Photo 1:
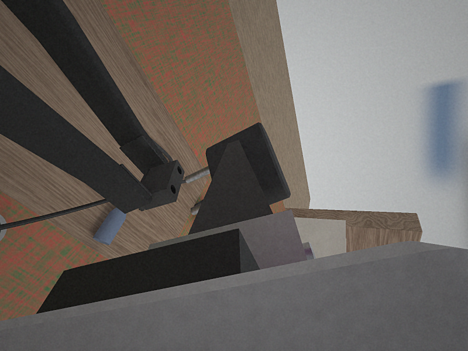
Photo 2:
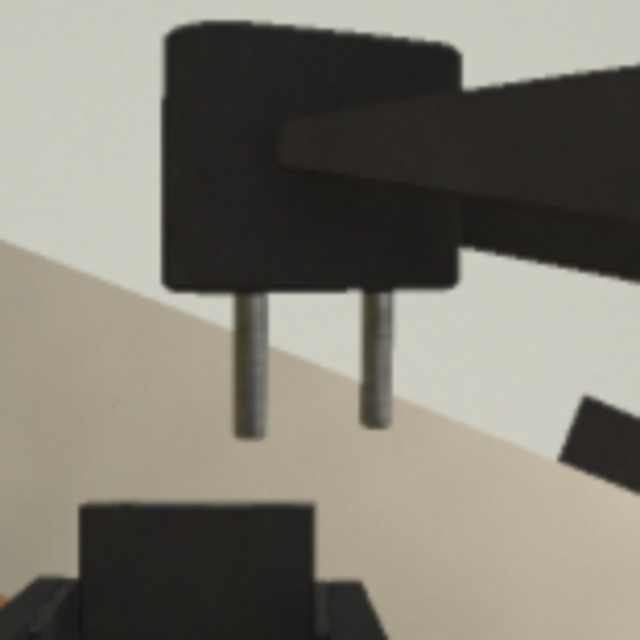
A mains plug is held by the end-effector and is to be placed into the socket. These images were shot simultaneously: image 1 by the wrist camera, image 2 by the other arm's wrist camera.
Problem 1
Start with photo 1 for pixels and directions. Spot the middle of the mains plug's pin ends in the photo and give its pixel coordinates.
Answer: [189, 195]
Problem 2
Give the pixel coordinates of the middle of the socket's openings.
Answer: [176, 179]
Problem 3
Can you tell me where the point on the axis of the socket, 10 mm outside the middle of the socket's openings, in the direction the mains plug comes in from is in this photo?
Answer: [191, 174]
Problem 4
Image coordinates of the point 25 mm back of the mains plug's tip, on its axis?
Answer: [228, 178]
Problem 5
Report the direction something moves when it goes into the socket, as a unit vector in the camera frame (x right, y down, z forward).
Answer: [-0.94, 0.27, 0.20]
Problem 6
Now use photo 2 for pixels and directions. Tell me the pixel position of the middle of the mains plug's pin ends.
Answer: [314, 432]
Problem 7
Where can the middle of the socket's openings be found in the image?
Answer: [199, 504]
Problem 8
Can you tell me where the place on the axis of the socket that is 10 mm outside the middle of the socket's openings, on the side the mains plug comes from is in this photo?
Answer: [199, 425]
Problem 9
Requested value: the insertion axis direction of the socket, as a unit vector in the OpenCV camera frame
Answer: [0.00, 1.00, 0.00]
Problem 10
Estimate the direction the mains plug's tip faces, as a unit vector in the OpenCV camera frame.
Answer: [-0.01, 0.99, 0.16]
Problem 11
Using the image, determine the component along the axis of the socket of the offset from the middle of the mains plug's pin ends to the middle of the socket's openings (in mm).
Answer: 9.2
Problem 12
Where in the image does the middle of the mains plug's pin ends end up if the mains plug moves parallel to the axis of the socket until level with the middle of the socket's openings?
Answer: [314, 503]
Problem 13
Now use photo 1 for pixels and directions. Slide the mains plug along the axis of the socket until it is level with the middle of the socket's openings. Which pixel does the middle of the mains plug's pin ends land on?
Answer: [174, 199]
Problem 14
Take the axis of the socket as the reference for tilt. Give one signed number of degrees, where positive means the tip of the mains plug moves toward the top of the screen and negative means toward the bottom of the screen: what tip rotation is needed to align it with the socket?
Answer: 7
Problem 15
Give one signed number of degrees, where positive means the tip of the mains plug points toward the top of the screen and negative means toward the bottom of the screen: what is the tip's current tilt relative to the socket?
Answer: -7
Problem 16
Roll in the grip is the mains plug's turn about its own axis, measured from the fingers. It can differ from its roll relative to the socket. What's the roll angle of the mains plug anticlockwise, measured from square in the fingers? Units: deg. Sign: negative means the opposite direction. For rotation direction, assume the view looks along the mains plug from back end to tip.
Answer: 31
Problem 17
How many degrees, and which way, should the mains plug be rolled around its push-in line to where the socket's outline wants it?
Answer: 31° clockwise.
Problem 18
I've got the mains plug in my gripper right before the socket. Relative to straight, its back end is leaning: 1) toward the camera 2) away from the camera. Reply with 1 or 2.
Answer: 1
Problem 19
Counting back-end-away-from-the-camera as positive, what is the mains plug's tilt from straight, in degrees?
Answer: -5 degrees
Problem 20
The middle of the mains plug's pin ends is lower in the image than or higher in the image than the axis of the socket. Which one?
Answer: Lower
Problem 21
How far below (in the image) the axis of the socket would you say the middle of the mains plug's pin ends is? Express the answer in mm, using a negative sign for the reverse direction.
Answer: 11.1
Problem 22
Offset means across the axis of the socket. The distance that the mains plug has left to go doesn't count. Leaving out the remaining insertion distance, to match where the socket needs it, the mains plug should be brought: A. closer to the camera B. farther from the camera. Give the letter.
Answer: B
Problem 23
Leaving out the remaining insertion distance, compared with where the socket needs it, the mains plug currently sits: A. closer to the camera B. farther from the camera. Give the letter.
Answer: A
